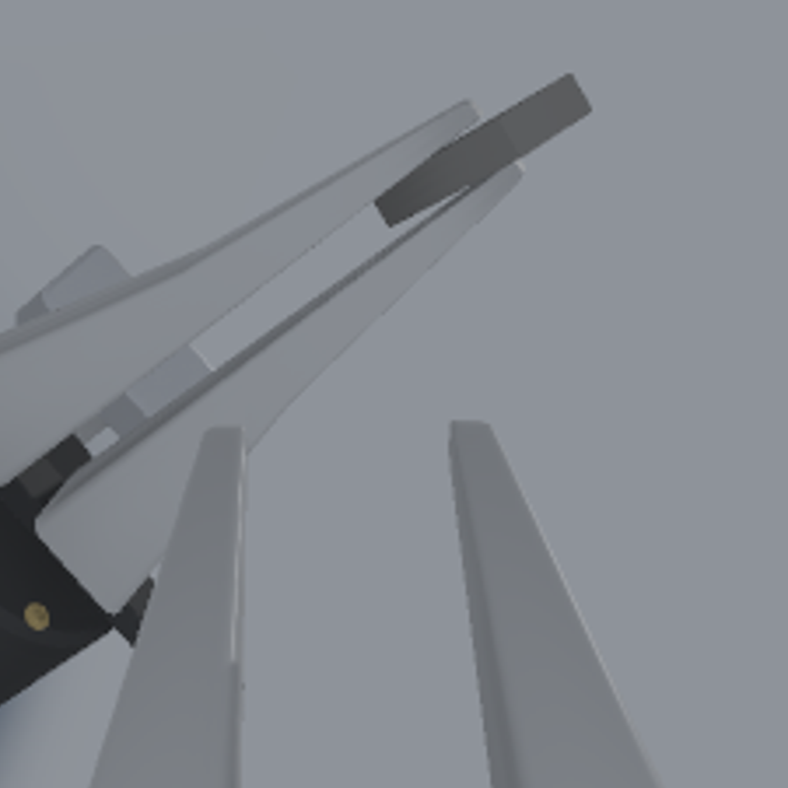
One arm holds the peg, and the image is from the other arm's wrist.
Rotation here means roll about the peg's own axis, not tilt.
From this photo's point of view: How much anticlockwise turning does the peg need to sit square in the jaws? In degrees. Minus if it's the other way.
9
